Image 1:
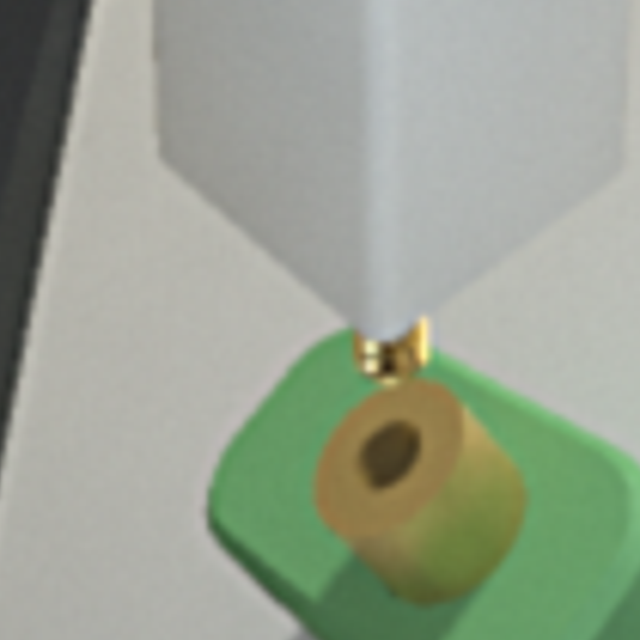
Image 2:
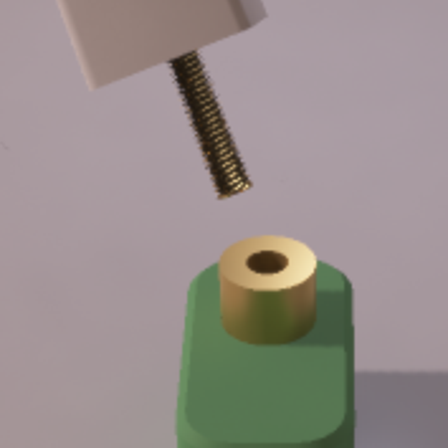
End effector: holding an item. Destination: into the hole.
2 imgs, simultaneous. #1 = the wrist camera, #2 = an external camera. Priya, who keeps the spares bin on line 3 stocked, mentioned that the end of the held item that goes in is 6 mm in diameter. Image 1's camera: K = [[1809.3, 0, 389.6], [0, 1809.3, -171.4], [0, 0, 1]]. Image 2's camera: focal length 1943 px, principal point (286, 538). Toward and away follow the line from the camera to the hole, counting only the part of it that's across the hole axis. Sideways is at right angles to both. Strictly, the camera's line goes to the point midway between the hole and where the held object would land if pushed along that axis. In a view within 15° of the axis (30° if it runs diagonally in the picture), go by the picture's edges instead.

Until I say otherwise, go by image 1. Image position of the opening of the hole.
(387, 455)
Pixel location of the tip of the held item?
(390, 355)
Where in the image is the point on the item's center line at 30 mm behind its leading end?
(390, 73)
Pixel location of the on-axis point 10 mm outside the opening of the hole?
(323, 384)
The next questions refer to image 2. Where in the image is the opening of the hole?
(267, 262)
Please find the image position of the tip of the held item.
(235, 192)
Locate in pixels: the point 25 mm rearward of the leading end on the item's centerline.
(173, 32)
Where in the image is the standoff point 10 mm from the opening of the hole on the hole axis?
(266, 206)
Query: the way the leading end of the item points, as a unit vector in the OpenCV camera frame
[0.36, 0.89, 0.27]
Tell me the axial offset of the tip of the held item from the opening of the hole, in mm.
9.8 mm
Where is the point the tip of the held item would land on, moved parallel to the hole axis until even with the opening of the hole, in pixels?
(237, 247)
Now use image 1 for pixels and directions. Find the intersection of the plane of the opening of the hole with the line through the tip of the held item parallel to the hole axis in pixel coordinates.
(452, 427)
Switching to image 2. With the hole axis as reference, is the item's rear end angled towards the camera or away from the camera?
Away
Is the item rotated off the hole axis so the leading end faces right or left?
Right
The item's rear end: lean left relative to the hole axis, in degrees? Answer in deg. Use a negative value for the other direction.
20
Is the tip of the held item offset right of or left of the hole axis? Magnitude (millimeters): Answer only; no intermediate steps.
Left, 4.5 mm
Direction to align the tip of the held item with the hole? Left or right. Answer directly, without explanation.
Right
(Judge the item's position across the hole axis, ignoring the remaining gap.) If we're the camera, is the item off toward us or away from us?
away from us
